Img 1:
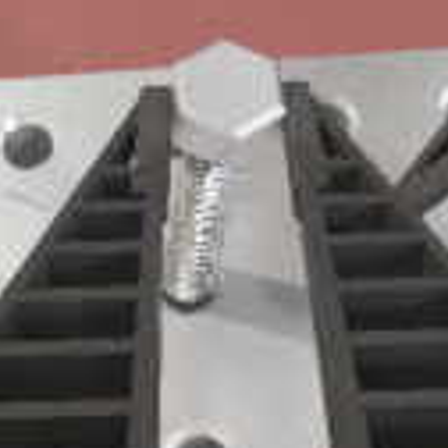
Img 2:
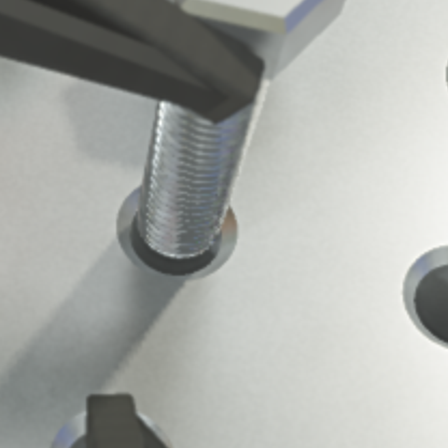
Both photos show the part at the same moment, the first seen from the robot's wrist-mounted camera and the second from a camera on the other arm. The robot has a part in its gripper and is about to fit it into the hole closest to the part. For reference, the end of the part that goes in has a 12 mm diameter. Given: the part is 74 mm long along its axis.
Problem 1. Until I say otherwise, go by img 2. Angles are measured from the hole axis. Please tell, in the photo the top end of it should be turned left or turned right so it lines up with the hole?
left
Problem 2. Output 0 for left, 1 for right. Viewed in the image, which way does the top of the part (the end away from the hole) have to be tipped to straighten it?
0
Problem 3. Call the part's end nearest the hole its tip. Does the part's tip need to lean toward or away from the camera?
It needs to lean toward the camera.
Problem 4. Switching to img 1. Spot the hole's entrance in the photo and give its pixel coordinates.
[187, 282]
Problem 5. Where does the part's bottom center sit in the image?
[187, 277]
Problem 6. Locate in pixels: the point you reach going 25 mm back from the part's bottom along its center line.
[199, 222]
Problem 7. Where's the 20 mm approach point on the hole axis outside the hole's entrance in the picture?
[185, 242]
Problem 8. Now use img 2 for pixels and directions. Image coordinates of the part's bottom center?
[178, 219]
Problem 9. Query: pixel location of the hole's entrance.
[177, 228]
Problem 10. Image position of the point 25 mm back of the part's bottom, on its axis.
[198, 142]
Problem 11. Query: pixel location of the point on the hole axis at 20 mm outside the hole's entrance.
[191, 150]
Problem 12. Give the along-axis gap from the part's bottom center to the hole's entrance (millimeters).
2.4
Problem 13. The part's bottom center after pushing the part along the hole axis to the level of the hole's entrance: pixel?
[176, 228]
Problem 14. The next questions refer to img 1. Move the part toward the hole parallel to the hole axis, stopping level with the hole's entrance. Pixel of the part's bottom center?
[187, 282]
